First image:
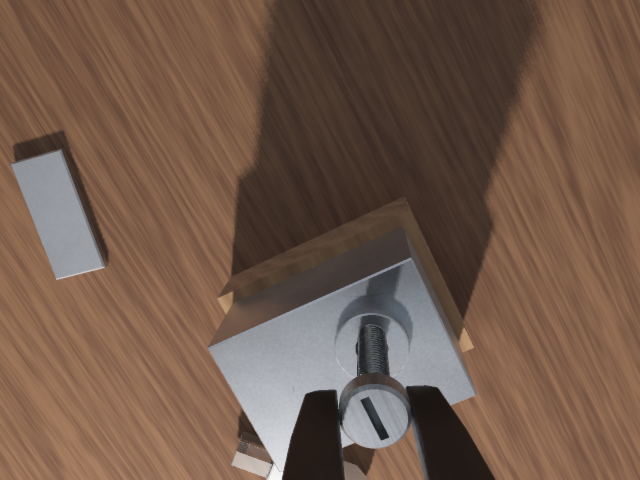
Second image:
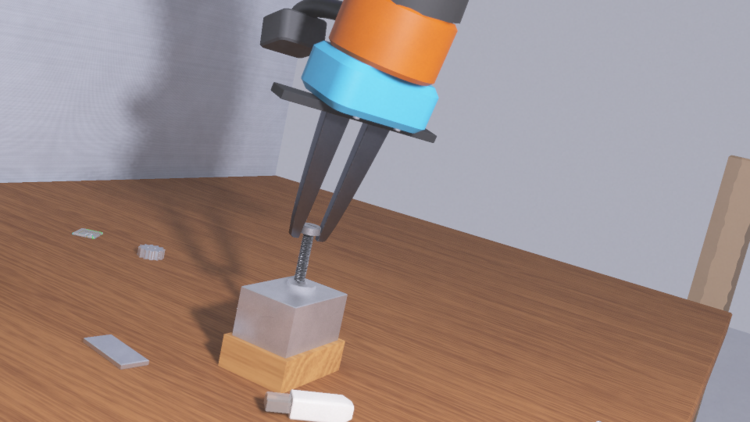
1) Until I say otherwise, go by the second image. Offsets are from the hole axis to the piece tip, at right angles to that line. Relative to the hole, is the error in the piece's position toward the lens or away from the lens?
Away from the lens

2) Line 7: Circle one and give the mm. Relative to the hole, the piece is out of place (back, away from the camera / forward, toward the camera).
Back, away from the camera, 3.1 mm

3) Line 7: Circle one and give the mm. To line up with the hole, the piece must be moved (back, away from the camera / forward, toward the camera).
Forward, toward the camera, 3.1 mm

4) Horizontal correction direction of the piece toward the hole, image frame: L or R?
R

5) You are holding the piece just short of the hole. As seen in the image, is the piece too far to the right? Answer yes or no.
No
